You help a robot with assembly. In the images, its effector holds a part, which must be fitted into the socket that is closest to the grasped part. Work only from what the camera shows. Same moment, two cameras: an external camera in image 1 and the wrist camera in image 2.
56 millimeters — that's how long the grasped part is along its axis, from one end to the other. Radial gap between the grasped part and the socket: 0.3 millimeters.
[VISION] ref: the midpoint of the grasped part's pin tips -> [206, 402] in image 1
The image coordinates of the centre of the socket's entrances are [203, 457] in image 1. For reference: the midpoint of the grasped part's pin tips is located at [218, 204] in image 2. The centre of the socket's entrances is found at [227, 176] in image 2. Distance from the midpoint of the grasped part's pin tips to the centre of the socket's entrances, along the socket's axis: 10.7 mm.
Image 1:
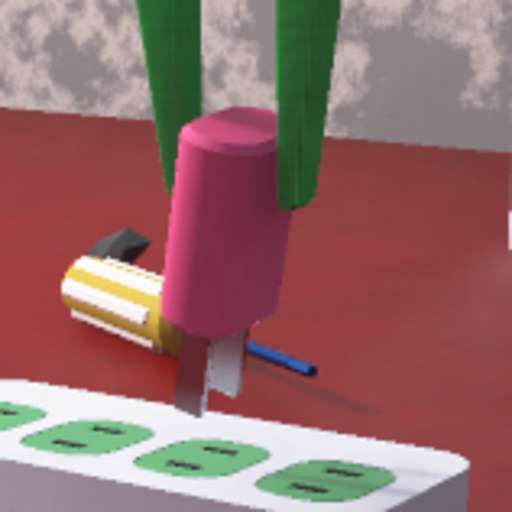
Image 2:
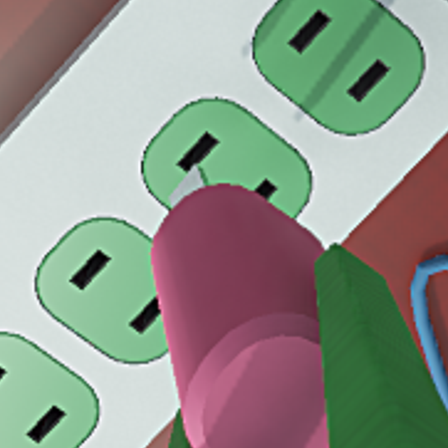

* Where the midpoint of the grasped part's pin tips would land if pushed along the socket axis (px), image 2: [223, 172]

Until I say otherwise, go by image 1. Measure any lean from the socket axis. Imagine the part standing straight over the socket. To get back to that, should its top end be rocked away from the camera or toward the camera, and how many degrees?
Away from the camera, 13 degrees.
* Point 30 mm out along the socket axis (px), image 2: [212, 279]
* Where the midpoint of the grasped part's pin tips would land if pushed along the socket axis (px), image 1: [206, 456]
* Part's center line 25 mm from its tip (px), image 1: [222, 282]
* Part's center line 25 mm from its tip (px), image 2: [249, 281]

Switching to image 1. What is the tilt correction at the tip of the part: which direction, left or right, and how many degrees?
Right, 7°

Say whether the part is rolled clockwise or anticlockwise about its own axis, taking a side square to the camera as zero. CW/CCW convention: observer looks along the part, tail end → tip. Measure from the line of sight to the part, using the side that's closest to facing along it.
Clockwise

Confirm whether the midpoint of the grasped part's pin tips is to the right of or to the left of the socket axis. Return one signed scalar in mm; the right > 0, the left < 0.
1

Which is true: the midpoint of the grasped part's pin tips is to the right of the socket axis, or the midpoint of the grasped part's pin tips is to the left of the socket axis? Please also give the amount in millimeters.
1 mm right

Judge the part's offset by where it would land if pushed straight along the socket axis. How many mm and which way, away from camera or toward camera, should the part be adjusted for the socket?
1 mm toward the camera.

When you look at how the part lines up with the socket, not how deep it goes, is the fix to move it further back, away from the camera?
No

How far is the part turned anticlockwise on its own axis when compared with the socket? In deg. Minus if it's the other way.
1
